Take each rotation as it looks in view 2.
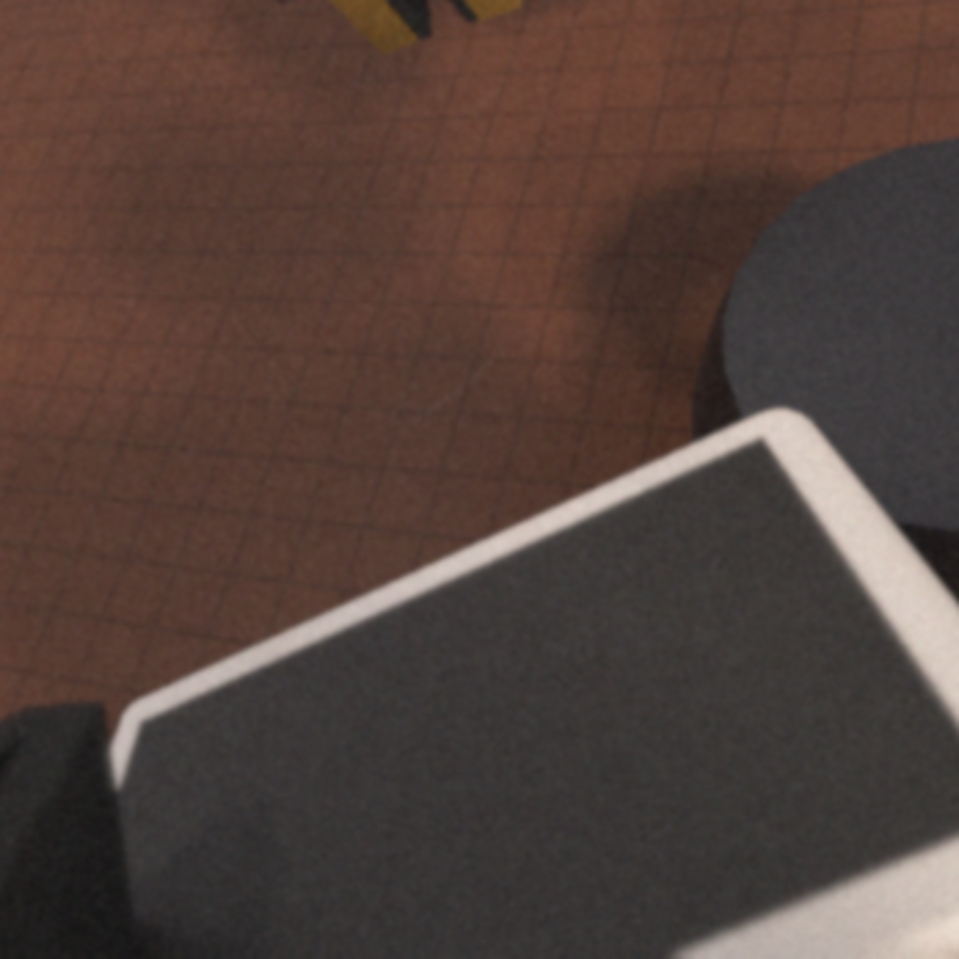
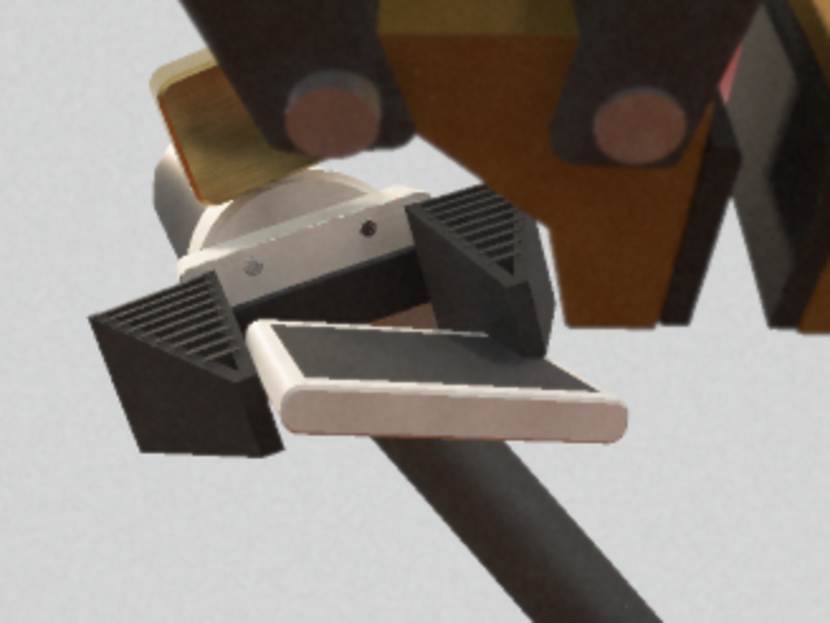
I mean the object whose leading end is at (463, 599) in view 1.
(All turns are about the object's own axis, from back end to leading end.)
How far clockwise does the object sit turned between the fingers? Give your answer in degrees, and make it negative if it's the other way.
+23
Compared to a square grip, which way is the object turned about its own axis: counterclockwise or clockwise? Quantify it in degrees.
23° clockwise
